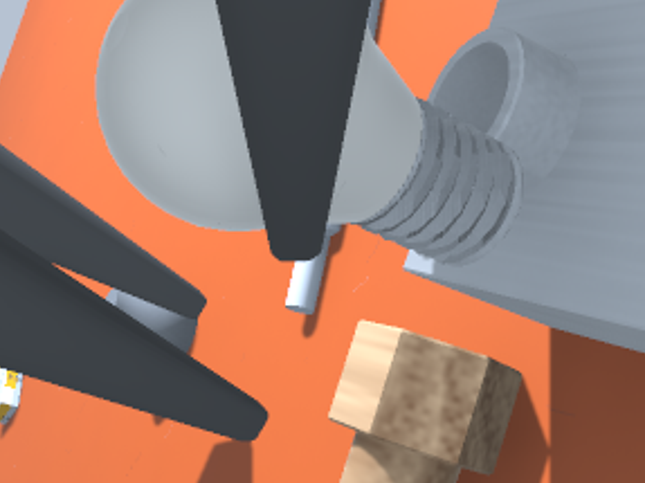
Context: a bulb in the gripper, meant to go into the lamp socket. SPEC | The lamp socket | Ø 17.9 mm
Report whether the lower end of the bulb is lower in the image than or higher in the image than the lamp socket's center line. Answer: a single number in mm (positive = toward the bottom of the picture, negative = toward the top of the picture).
11.7

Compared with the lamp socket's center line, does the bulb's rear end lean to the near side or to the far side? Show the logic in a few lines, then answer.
If it were straight, the bulb would be seen about 58° from end-on
It's seen about 51° from end-on
Its rear end leans 58 - 51 = 7° to the near side, so its leading end points to the far side
Answer: Near side

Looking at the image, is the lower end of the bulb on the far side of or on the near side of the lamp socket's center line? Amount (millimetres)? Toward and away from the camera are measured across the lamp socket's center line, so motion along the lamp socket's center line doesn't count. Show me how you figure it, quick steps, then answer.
Leading end at (475, 204), lamp socket at (466, 101)
Gap along the axis ≈ 4.0 mm
Pushed straight in, it lands at (500, 215)
Its miss has a component of 80.0 px to the near side
Scale that way ≈ 4.03 px/mm
Offset = 80.0 / 4.03 = 19.9 mm
Answer: Near side, 19.9 mm

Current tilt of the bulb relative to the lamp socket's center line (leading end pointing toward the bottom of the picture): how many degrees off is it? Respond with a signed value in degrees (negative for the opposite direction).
3
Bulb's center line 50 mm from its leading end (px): (129, 37)
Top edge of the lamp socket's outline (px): (494, 42)
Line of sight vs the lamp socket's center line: 60°
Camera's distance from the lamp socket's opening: 16.3 cm
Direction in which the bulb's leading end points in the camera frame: [0.83, 0.34, 0.45]
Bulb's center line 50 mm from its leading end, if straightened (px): (106, 49)
